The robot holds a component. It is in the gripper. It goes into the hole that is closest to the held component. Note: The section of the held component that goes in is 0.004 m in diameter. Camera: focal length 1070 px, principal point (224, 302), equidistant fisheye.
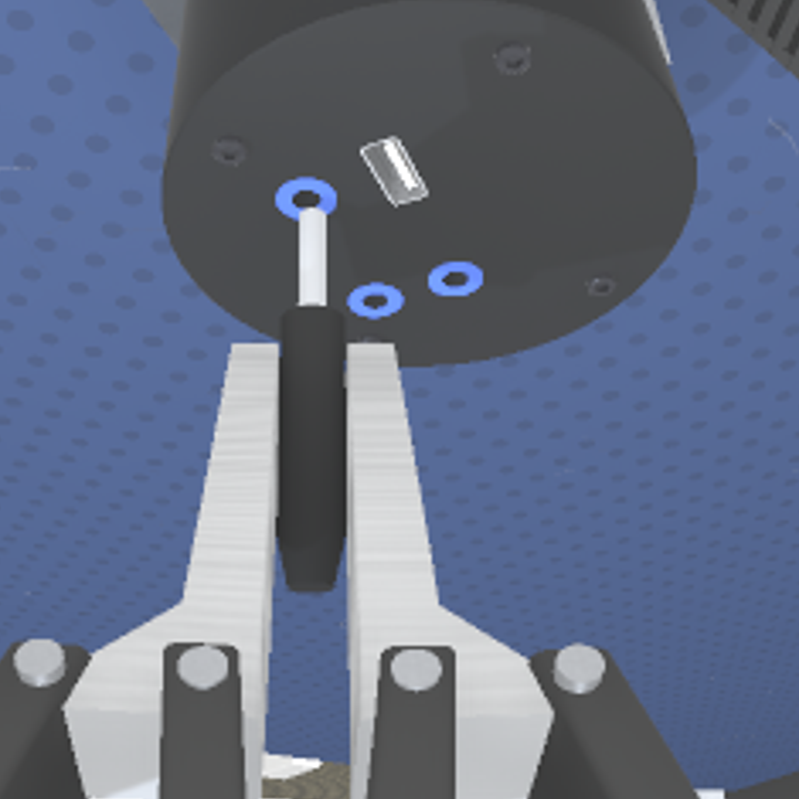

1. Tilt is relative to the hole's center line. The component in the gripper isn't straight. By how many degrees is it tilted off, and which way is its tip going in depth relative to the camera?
8°, tip toward the camera
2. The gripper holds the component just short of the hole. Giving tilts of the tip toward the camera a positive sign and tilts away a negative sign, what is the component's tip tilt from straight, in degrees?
+8°
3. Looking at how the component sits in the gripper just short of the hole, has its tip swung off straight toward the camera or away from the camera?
Its tip has swung 8° toward the camera.
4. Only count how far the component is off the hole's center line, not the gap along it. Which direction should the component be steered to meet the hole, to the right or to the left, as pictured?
It should be steered to the left.
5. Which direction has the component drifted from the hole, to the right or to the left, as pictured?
It has drifted to the right.
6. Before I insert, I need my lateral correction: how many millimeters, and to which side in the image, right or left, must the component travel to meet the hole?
0.9 mm, left
